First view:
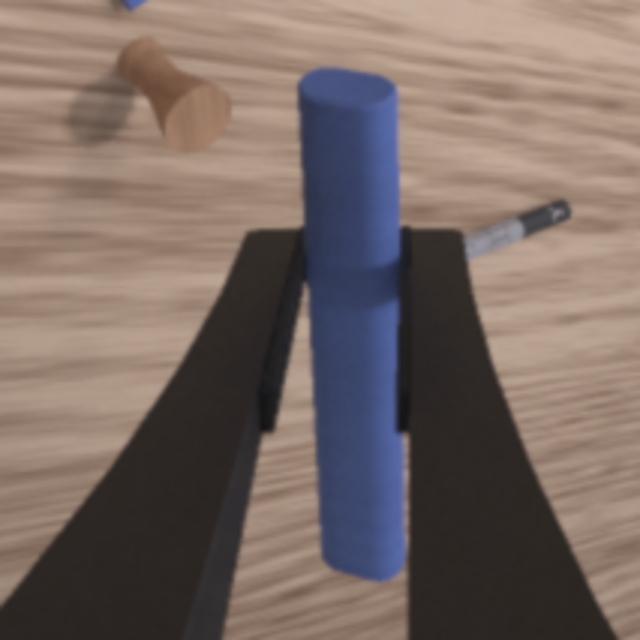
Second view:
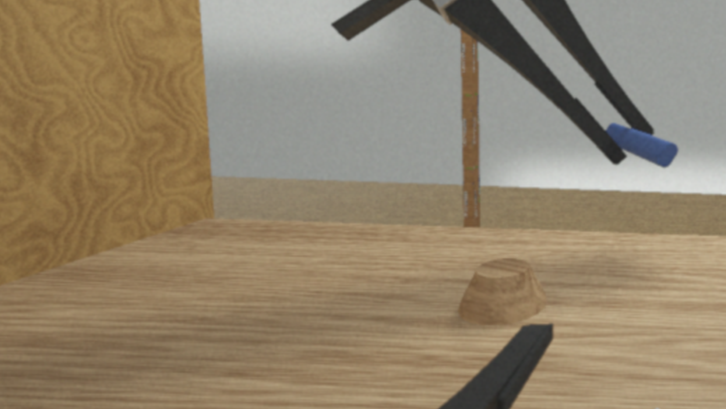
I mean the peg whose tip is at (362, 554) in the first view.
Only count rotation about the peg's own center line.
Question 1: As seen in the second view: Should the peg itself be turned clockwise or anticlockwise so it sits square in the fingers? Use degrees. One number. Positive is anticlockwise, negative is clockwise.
-17
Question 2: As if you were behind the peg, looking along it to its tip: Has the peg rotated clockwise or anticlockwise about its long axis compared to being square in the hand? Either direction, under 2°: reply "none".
Clockwise
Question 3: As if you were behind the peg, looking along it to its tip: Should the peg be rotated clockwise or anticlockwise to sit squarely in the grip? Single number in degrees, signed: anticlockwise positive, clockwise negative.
17
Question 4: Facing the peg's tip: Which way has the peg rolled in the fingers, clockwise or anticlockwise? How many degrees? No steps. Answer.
Anticlockwise, 17°
